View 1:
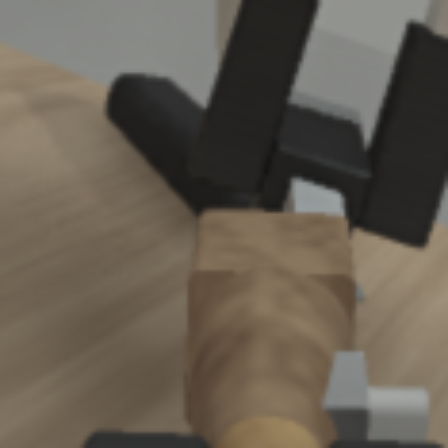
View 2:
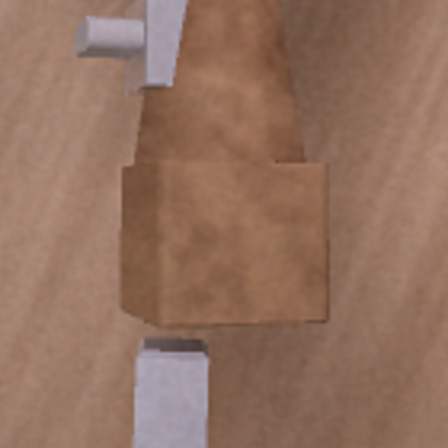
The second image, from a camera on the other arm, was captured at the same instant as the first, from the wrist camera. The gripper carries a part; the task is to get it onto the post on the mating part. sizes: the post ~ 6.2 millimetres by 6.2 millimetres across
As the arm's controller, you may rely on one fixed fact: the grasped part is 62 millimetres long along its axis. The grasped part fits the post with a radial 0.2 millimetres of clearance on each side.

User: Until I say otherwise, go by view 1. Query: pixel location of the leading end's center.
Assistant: (272, 281)
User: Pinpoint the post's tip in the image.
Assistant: (313, 272)
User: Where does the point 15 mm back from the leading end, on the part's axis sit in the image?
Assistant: (269, 361)
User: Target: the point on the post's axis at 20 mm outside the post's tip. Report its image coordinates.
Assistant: (318, 359)
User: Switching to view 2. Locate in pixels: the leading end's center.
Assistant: (219, 316)
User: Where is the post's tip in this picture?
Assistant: (172, 344)
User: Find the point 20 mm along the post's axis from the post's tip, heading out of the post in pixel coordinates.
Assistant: (180, 118)
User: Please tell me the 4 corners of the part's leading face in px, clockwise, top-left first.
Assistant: (117, 310), (268, 305), (334, 323), (158, 329)
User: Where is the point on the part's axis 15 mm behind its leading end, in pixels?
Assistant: (219, 149)
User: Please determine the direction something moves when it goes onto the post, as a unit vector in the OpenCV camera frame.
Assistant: [-0.03, 1.00, -0.05]
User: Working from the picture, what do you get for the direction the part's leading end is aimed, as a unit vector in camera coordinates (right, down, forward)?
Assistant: [0.00, 0.99, -0.13]
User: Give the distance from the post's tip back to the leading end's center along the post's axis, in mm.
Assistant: 2.3 mm
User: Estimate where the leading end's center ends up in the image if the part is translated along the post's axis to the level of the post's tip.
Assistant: (218, 342)
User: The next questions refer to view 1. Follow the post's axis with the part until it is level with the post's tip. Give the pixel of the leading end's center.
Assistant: (272, 273)
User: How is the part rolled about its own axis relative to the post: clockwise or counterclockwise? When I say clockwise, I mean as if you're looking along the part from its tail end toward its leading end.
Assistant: counterclockwise
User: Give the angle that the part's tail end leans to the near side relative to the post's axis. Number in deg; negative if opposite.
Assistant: -5
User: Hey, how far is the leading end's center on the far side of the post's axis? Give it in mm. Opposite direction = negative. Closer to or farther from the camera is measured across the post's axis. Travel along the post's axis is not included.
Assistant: 0.0
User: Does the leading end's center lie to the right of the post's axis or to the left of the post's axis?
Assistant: left
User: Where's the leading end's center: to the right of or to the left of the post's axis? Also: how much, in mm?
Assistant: left, 4.4 mm
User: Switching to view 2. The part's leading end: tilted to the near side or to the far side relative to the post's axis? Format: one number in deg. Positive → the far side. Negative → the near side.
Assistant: -5
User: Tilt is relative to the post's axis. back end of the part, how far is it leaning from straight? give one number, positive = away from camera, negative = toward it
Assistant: +5°
